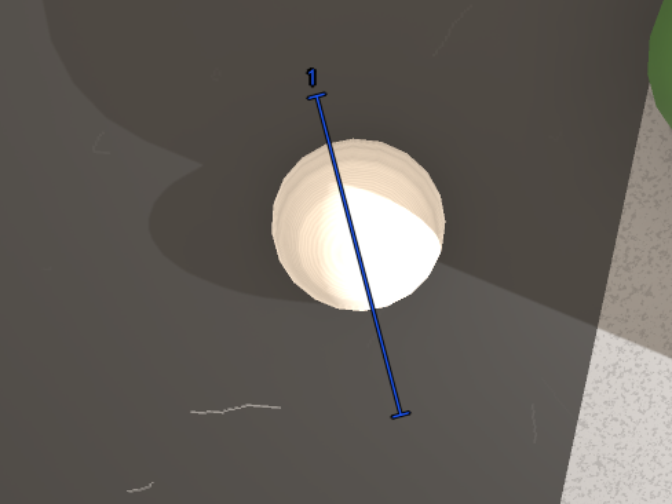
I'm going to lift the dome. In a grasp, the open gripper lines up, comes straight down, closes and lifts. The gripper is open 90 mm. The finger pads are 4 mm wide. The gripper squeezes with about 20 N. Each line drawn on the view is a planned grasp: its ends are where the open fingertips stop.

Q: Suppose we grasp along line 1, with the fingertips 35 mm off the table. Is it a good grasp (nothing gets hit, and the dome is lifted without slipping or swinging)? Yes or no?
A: No
